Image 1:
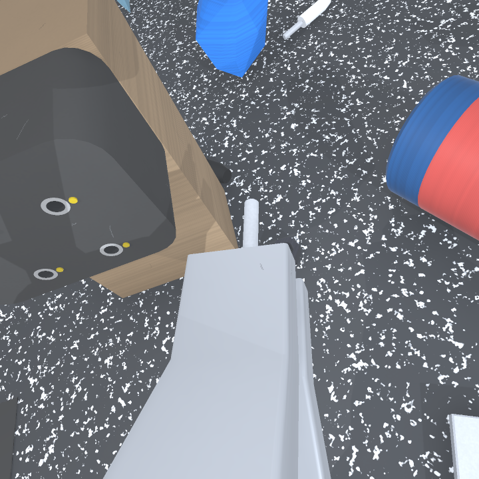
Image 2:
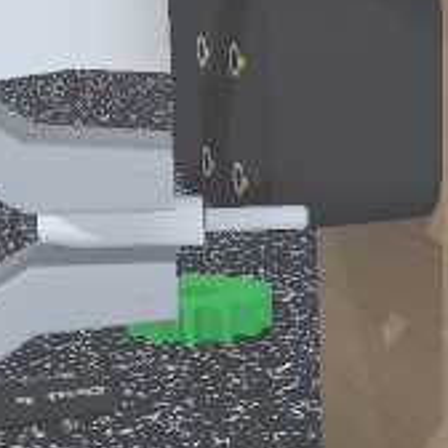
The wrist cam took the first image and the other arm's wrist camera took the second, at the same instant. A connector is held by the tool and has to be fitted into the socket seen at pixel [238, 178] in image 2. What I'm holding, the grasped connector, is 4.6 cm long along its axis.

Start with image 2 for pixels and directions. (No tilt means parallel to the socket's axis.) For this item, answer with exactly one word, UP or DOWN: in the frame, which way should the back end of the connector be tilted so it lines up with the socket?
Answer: DOWN
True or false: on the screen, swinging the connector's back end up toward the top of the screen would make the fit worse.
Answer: True
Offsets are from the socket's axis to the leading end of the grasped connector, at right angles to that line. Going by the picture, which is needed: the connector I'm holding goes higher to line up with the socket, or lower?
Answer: higher
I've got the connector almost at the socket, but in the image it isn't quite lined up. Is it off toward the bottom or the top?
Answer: bottom
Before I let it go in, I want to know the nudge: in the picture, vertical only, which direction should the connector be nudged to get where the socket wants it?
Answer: Up
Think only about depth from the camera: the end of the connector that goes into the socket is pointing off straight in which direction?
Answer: Toward the camera
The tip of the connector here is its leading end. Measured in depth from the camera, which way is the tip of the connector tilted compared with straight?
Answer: Toward the camera
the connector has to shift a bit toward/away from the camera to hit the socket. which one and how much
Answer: away, 44 mm
